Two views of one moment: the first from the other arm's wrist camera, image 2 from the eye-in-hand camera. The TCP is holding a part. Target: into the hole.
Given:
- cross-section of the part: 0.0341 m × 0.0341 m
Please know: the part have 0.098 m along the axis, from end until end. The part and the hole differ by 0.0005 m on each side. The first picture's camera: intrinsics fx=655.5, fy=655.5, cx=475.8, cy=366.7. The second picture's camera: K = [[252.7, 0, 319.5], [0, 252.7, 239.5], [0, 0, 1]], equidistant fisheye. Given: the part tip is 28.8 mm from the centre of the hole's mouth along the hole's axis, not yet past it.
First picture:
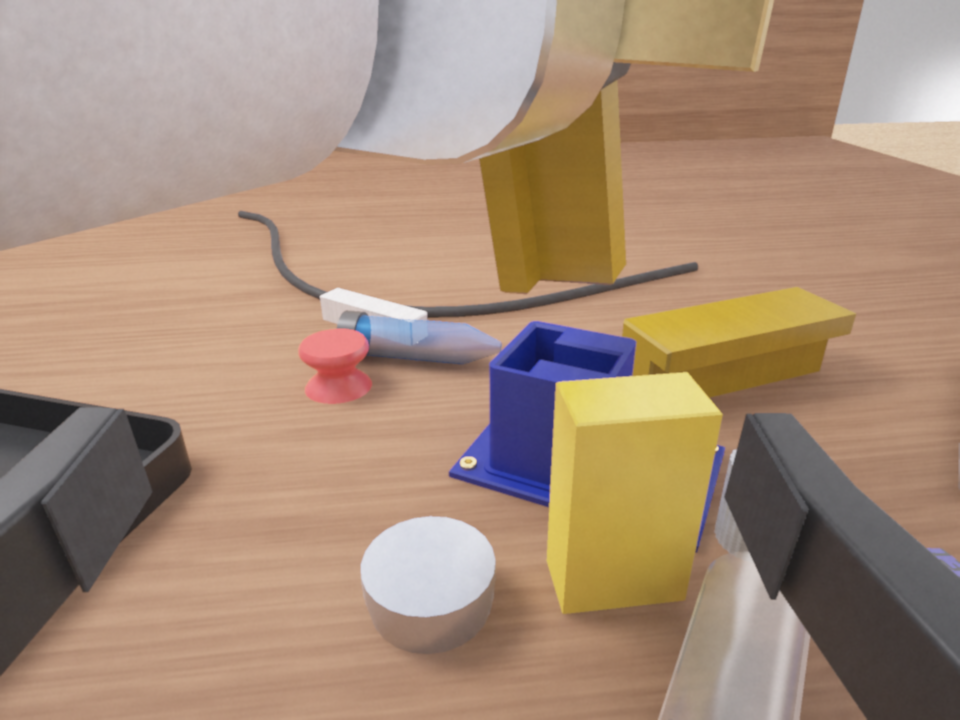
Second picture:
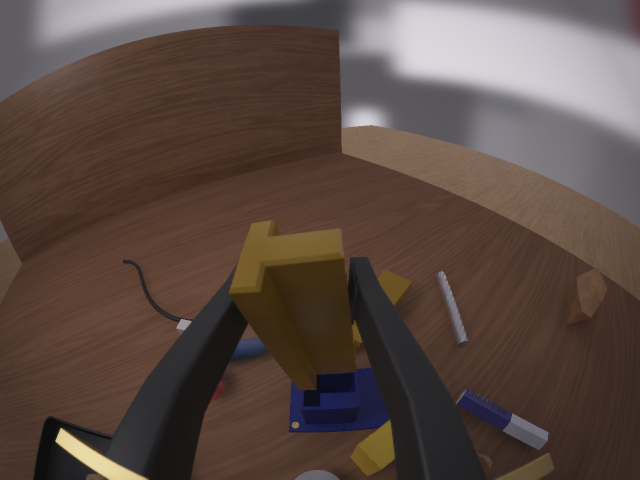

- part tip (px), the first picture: (569, 274)
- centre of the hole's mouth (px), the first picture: (564, 352)
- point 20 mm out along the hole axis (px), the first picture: (568, 299)
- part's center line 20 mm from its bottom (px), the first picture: (563, 215)
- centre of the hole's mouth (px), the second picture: (328, 382)
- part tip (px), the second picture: (328, 364)
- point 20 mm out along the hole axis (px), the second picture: (328, 370)
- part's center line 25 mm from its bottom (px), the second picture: (322, 347)
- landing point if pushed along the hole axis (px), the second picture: (328, 382)
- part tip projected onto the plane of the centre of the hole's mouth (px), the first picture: (564, 352)
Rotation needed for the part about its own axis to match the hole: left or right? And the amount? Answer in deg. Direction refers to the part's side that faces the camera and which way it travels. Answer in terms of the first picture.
1° right
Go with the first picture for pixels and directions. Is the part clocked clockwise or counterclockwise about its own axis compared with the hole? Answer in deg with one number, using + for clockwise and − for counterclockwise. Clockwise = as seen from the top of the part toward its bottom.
+1
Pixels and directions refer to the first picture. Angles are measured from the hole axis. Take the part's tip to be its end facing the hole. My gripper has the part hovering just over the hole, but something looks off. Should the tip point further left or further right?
Further left.
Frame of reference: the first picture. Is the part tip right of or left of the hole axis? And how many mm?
0.1 mm left
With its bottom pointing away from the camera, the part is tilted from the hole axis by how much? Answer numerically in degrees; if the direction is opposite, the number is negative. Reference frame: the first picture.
+4
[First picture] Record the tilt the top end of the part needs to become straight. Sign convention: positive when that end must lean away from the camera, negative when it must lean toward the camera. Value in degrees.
4°
